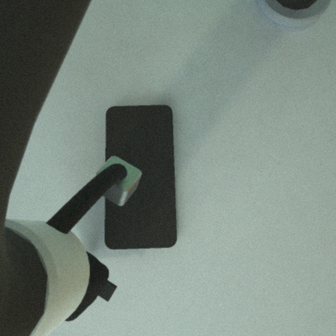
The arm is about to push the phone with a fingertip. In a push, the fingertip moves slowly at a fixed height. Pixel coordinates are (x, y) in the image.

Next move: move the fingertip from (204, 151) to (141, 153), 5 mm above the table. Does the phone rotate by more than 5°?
Yes.
